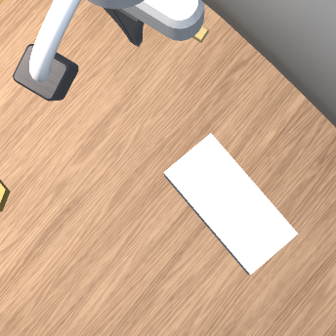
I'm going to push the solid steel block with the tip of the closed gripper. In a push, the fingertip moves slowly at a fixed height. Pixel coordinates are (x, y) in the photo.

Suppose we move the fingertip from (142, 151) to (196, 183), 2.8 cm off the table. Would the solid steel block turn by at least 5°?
No.
